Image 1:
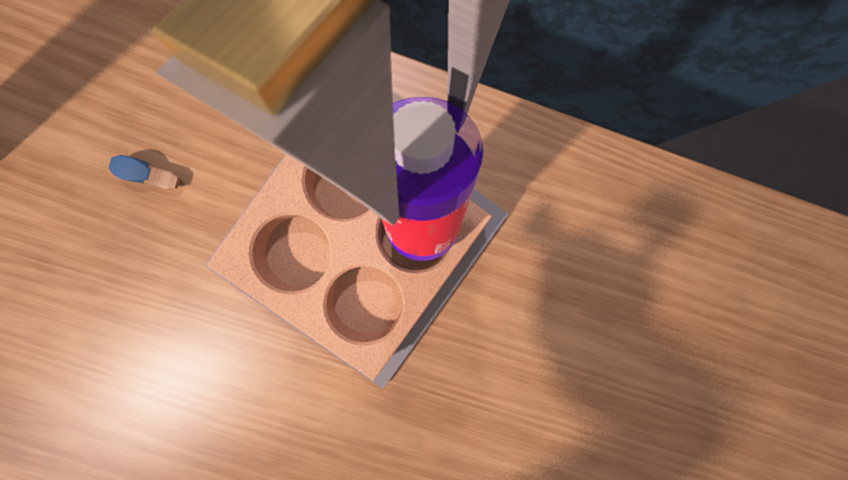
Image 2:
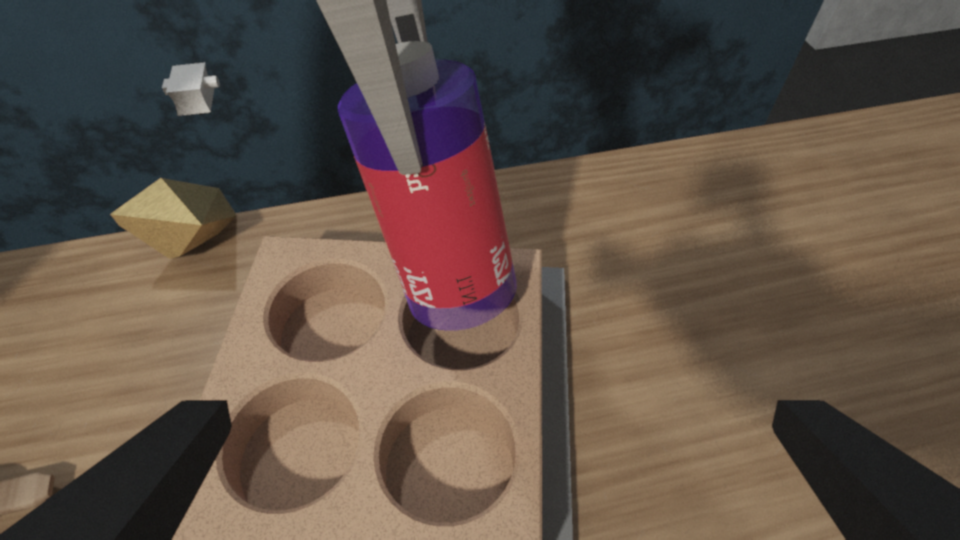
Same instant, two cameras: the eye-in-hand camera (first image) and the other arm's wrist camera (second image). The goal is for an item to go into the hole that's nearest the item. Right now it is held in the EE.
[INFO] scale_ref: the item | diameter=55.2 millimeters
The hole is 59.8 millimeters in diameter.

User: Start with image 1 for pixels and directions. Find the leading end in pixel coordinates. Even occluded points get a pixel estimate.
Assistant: [422, 225]
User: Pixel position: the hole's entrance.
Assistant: [416, 232]
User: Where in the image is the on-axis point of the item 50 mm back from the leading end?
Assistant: [422, 199]
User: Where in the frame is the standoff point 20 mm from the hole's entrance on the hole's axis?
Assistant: [416, 232]
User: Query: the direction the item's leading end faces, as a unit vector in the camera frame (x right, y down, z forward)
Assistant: [0.00, 0.28, 0.96]
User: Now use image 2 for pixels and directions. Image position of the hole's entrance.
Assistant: [460, 314]
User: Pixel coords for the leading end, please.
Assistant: [463, 293]
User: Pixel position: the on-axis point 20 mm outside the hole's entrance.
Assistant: [459, 291]
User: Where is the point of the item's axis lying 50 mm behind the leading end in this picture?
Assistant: [440, 212]
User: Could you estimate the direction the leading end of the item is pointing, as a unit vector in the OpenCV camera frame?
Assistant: [0.20, 0.77, 0.61]
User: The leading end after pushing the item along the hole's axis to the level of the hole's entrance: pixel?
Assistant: [463, 302]
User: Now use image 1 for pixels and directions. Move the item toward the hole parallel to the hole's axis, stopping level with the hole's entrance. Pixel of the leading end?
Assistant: [422, 225]
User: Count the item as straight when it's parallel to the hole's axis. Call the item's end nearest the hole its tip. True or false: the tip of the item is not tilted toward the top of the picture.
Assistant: True
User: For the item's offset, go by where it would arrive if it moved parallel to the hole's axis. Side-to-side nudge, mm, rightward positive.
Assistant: -5.0 mm
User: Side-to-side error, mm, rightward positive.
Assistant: 5.0 mm
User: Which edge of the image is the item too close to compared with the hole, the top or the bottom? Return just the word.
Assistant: top
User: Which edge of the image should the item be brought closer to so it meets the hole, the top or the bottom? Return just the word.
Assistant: bottom
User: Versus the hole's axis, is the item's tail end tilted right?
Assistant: no
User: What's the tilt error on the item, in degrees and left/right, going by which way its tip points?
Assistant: 2° right
